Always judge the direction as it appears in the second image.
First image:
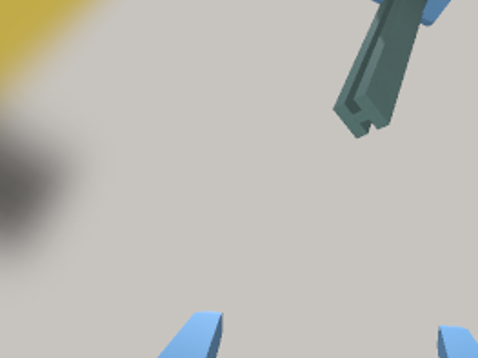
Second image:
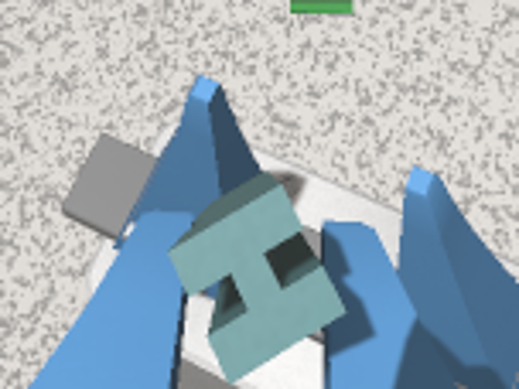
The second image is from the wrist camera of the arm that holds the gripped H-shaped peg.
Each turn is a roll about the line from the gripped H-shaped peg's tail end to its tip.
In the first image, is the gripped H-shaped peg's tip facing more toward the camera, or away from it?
Toward

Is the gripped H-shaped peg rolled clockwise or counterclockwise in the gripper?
Counterclockwise

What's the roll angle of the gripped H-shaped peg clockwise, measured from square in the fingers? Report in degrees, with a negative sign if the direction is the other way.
-31
